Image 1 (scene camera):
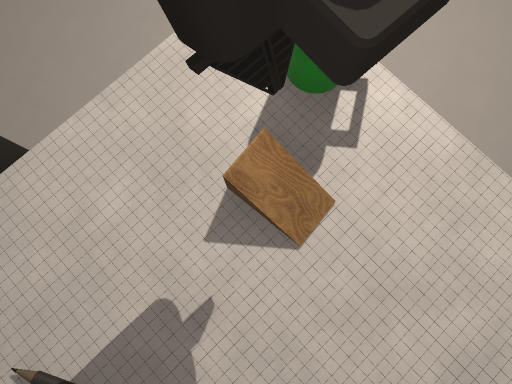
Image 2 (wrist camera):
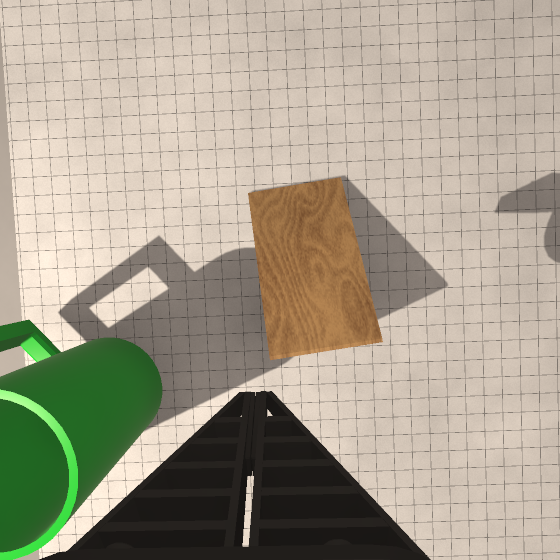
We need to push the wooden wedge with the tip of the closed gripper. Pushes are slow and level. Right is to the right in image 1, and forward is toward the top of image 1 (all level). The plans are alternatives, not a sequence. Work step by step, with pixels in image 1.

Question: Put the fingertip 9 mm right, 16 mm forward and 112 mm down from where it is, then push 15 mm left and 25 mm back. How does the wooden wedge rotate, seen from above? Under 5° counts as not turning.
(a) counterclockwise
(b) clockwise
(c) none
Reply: Center of mass: (270, 182)
Path: (278, 128) to (263, 152)
Looking along the push, its line passes 22 mm right of the center of mass.
Pushing on the right turns it counterclockwise.
Answer: a

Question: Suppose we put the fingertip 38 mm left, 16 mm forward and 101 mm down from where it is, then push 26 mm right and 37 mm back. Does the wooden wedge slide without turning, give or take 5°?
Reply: Center of mass: (270, 182)
Path: (230, 124) to (257, 160)
The line of the push goes through the center of mass.
That leaves almost no lever to turn it.
Answer: Yes
